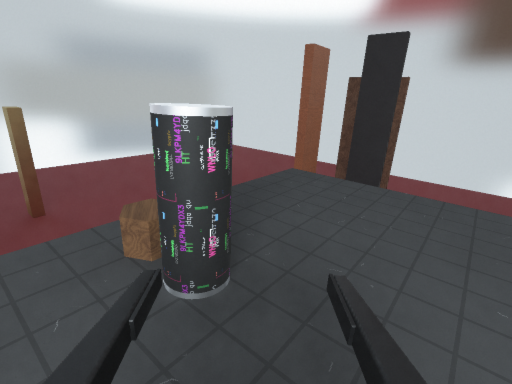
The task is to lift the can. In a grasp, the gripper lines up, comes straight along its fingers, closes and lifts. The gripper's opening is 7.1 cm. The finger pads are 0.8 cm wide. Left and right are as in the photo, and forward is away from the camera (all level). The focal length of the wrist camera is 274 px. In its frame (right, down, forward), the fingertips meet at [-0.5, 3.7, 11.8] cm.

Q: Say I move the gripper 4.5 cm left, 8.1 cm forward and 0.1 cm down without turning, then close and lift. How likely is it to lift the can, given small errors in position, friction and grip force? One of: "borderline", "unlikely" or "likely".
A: borderline

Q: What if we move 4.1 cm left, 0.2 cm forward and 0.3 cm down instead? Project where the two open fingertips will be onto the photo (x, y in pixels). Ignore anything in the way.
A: [69, 276] and [232, 281]

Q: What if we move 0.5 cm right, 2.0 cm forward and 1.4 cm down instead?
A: [187, 276] and [324, 280]
